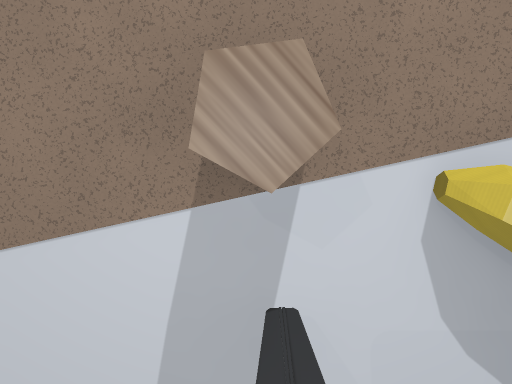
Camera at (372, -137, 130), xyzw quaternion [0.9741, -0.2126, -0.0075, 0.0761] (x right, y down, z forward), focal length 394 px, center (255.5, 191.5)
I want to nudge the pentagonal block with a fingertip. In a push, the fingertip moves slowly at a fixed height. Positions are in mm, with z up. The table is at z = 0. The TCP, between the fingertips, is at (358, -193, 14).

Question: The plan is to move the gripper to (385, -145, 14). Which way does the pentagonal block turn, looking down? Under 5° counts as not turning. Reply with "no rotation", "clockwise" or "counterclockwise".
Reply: counterclockwise

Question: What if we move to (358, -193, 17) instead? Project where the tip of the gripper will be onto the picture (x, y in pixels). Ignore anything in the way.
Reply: (282, 317)

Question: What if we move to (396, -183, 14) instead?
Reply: (381, 236)

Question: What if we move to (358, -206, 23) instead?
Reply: (303, 362)
